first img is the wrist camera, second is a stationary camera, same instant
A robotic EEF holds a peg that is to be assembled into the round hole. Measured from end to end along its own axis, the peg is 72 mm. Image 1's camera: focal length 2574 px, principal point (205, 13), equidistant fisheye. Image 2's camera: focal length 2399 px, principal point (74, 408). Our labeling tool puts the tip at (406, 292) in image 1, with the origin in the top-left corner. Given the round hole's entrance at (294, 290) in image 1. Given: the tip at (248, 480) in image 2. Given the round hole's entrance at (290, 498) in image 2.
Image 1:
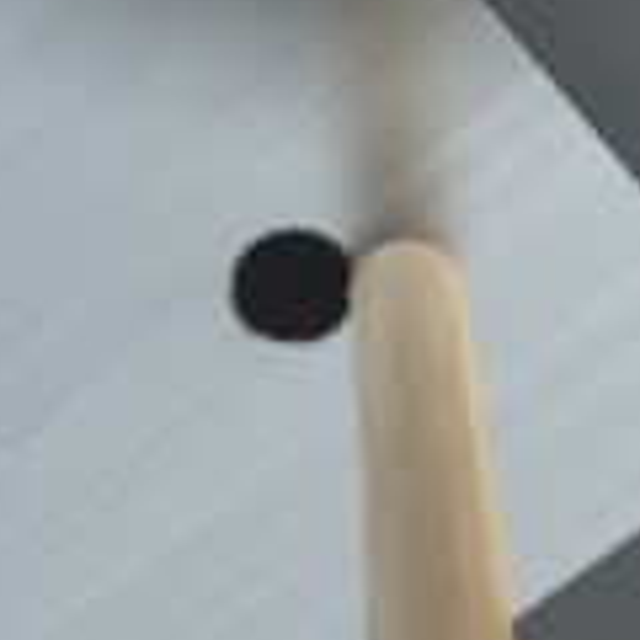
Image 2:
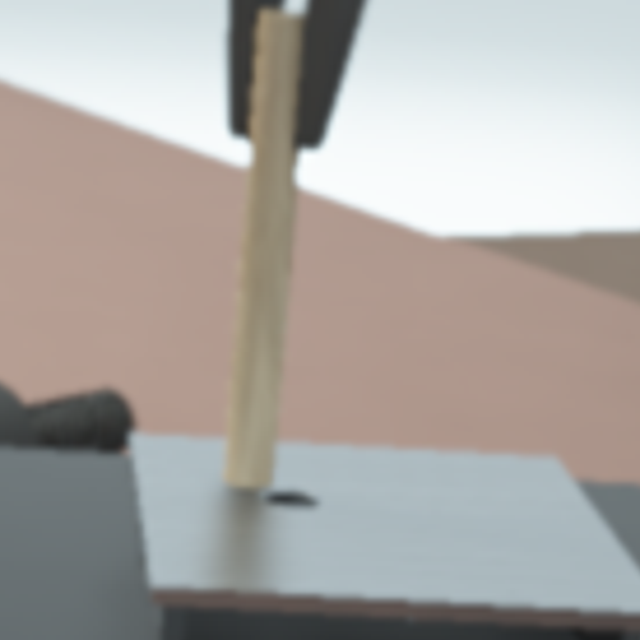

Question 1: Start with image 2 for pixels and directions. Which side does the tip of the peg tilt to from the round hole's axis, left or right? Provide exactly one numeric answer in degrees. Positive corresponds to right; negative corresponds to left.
0.2
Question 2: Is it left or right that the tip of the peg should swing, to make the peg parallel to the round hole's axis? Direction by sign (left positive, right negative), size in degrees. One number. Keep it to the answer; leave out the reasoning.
0.2
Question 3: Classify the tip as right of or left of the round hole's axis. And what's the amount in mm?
left, 6.7 mm
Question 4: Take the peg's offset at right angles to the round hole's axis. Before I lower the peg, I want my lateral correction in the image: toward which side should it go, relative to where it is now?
The right.
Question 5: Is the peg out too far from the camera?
Yes
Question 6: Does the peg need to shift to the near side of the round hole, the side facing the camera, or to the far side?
near
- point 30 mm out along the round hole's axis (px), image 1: (291, 492)
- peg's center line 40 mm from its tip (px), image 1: (434, 580)
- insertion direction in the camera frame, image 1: [0.04, -0.30, 0.95]
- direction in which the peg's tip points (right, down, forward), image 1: [0.03, -0.30, 0.95]
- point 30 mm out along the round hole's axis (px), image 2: (308, 307)
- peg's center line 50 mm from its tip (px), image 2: (274, 159)
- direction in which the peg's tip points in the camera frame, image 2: [-0.06, 0.96, 0.26]
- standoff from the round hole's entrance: 1.1 mm
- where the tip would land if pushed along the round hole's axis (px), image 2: (247, 487)
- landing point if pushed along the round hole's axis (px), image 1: (405, 286)
